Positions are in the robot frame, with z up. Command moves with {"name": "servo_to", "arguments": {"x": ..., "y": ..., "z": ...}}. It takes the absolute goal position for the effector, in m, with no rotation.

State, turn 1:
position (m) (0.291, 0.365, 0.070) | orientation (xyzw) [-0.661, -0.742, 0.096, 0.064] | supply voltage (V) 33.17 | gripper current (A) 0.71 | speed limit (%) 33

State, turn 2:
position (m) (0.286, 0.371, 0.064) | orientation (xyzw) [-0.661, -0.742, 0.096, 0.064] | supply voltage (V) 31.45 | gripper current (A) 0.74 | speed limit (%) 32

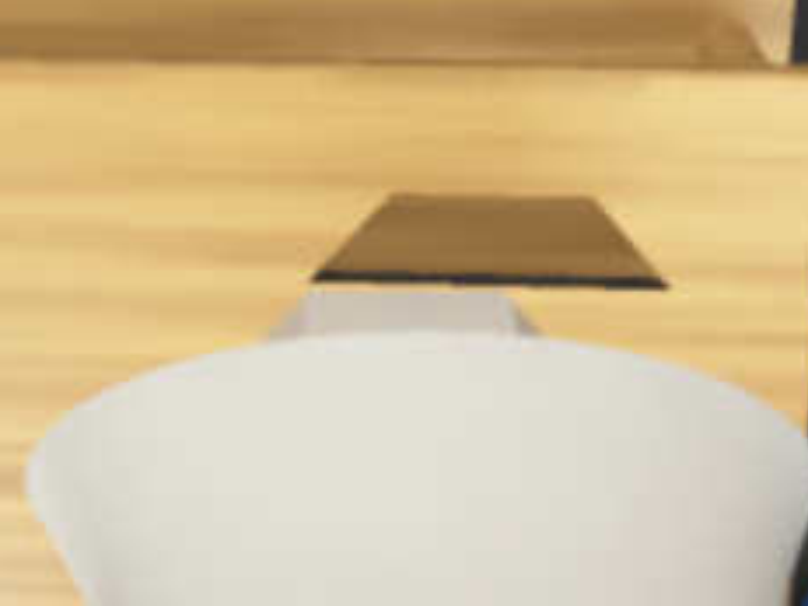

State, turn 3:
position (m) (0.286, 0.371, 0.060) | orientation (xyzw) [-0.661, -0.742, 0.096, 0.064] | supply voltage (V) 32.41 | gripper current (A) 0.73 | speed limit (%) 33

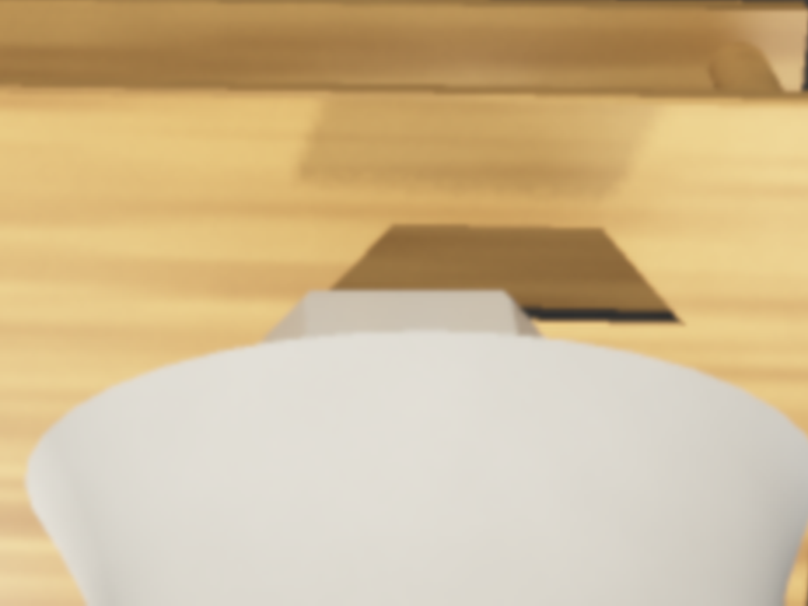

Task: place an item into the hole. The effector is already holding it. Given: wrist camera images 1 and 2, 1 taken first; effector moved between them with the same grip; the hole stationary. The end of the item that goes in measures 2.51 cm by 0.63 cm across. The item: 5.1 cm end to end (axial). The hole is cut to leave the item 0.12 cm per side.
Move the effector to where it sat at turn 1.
{"name": "servo_to", "arguments": {"x": 0.291, "y": 0.365, "z": 0.070}}
